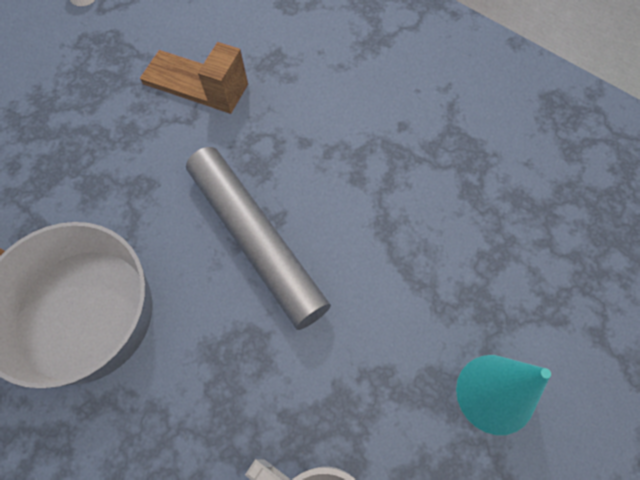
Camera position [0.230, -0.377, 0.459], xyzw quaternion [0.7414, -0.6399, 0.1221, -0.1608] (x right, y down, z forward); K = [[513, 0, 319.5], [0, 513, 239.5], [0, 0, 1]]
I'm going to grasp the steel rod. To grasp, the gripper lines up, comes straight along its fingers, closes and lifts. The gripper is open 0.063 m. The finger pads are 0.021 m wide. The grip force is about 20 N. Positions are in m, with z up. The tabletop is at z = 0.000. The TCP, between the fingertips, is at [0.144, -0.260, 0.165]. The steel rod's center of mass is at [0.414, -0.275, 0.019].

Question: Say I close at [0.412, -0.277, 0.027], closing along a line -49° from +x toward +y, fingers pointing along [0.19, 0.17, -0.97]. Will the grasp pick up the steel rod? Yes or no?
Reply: No

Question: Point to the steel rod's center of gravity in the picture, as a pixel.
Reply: [254, 233]
